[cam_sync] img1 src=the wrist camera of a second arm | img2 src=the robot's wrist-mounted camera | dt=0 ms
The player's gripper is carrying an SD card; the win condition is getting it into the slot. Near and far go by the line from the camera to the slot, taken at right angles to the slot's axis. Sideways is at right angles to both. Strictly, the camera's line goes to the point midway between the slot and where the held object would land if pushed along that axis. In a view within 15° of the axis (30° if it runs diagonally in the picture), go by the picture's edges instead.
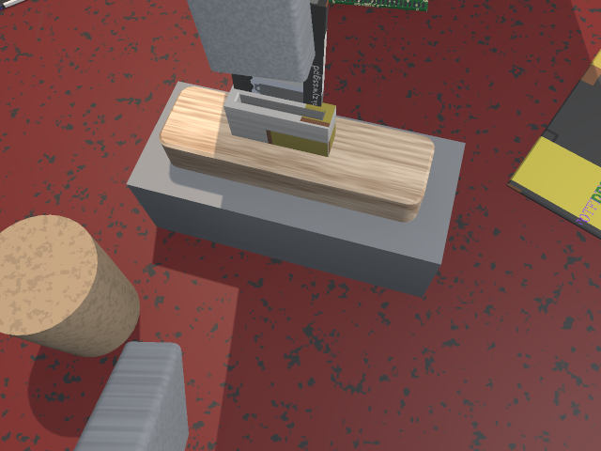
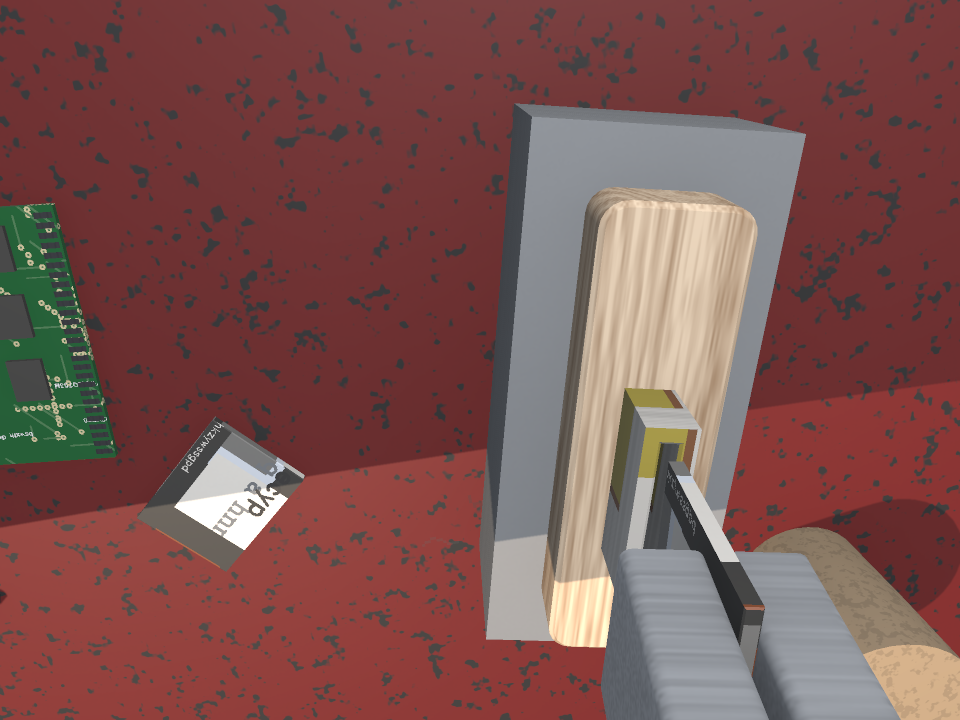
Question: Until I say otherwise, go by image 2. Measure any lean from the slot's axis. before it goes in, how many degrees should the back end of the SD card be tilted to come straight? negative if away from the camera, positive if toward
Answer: -3°

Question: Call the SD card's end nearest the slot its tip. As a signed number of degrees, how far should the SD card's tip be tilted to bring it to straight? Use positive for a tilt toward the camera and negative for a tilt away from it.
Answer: +3°

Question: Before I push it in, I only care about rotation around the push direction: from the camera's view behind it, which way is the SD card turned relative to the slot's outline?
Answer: Counterclockwise

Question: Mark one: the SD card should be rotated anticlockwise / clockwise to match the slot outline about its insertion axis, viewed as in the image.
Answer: clockwise
